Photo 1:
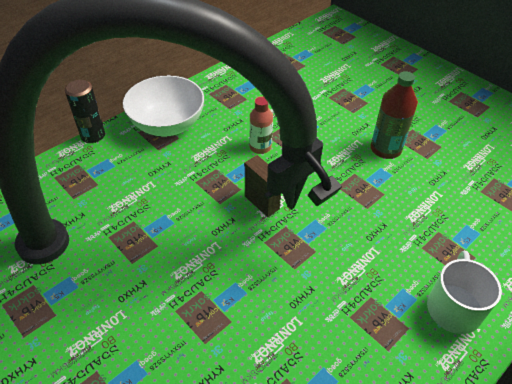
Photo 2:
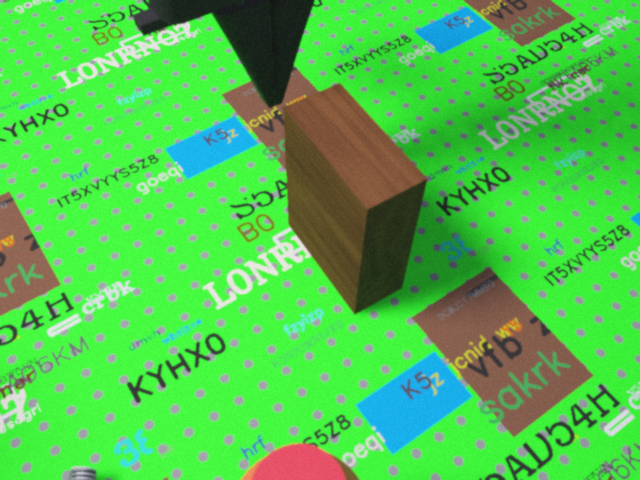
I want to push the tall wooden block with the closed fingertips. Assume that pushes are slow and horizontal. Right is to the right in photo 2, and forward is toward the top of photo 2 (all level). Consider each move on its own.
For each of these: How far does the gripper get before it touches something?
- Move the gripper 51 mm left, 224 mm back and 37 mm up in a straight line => All the way
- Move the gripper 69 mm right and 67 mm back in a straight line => About 36 mm
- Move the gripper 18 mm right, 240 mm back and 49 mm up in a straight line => About 40 mm
